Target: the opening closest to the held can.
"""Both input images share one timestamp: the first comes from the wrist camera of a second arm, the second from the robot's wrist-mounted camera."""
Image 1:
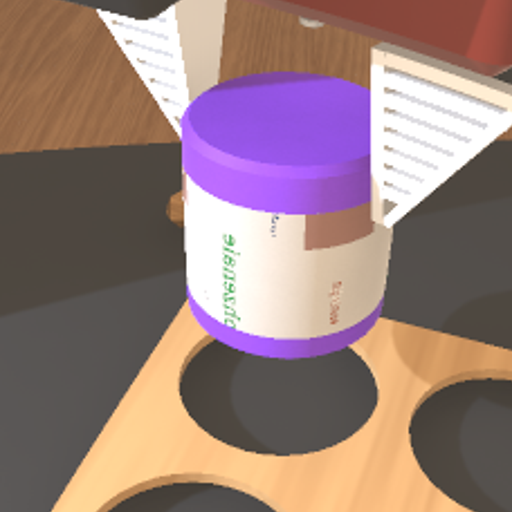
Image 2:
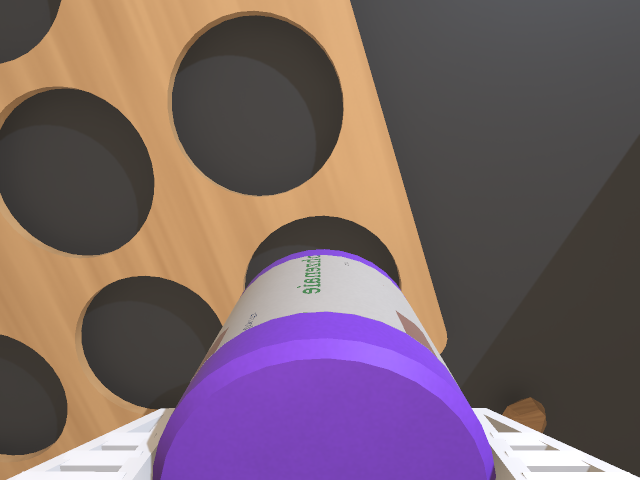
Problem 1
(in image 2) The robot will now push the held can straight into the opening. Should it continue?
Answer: Yes. It's lined up and straight, so guide it straight in.
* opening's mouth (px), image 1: [279, 380]
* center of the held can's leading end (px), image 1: [285, 298]
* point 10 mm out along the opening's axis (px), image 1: [280, 355]
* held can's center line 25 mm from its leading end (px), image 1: [288, 224]
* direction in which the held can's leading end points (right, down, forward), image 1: [0.00, 0.68, 0.73]
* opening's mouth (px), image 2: [322, 294]
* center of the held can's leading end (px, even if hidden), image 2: [322, 334]
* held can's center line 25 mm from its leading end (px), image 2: [322, 382]
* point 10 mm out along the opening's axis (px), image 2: [322, 304]
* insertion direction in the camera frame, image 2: [0.01, -0.21, 0.98]
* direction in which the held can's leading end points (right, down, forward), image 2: [0.01, -0.21, 0.98]
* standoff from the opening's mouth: 31.0 mm
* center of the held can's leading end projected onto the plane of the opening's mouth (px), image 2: [322, 297]
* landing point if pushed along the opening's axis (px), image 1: [281, 377]
